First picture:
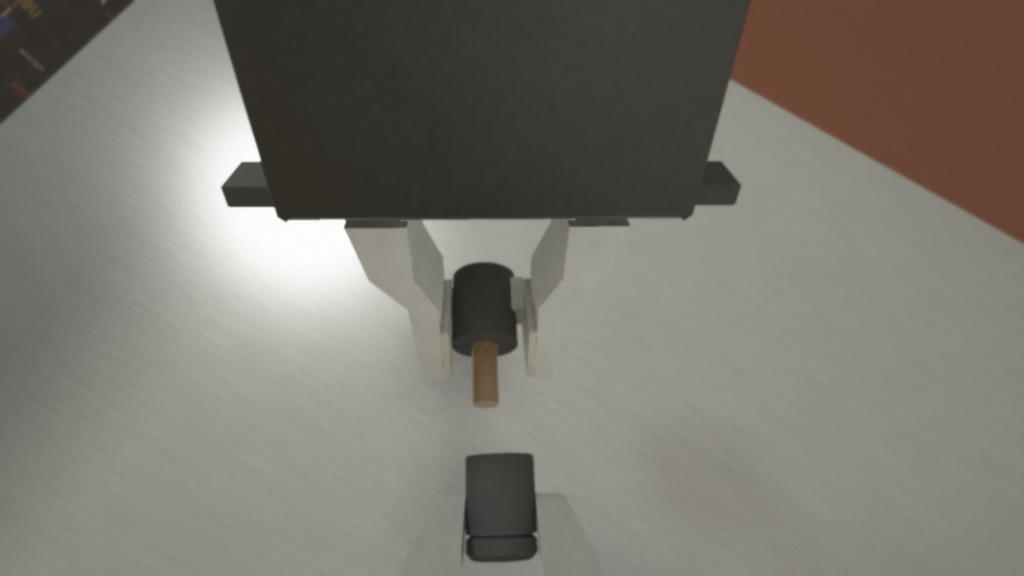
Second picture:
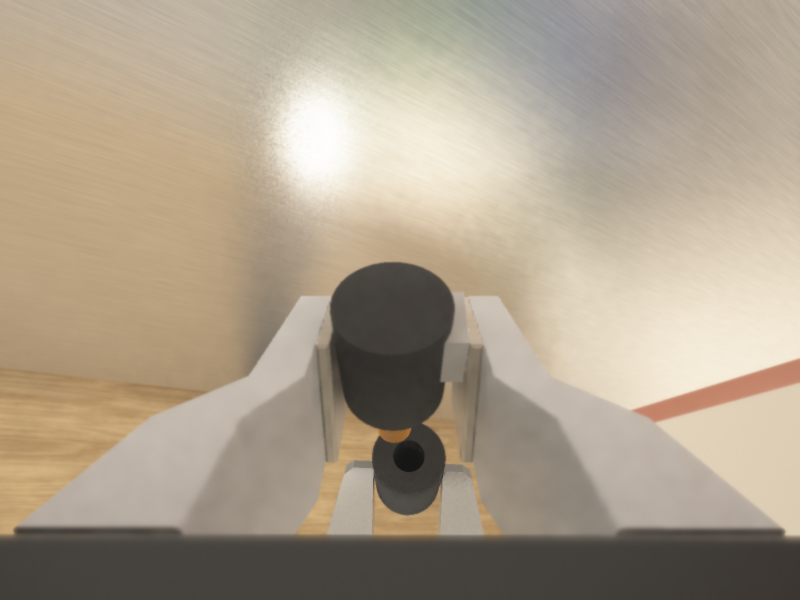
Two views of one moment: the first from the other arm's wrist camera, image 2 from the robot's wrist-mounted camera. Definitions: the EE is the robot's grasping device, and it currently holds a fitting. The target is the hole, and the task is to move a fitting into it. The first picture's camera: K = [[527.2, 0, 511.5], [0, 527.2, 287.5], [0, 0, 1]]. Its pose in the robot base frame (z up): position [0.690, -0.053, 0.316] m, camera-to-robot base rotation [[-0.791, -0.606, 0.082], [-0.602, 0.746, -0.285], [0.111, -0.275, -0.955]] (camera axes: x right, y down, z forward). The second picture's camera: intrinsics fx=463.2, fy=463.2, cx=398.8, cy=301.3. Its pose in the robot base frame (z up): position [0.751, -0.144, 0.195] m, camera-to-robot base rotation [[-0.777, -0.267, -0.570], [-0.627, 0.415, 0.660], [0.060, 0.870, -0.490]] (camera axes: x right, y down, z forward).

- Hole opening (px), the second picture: [408, 455]
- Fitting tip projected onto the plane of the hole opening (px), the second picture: [394, 447]
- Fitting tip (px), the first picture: [485, 404]
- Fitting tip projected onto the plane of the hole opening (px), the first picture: [486, 456]

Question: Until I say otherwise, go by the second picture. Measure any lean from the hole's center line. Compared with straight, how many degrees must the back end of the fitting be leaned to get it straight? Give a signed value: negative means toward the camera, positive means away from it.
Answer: -7°

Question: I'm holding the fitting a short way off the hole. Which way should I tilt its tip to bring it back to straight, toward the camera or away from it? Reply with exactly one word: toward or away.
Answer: away
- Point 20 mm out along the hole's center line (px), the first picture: [497, 379]
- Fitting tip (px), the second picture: [394, 427]
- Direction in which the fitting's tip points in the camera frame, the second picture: [0.00, 0.68, 0.74]

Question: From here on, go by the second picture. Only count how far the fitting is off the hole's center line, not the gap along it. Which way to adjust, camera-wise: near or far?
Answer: Near.

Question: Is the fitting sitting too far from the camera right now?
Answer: Yes
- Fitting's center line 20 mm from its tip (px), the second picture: [393, 376]
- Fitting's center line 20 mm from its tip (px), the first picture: [484, 337]
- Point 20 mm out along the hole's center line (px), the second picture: [410, 425]
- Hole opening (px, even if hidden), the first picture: [499, 455]

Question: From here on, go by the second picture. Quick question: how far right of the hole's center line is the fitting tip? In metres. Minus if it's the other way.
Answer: -0.003

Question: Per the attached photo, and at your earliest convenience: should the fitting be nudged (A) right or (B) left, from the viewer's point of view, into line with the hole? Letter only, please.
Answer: A

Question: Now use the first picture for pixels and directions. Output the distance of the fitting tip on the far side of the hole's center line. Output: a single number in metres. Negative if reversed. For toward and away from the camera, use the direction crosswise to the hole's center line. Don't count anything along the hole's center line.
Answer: 0.002

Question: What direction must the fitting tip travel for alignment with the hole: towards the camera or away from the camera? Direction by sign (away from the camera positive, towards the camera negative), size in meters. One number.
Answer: -0.002
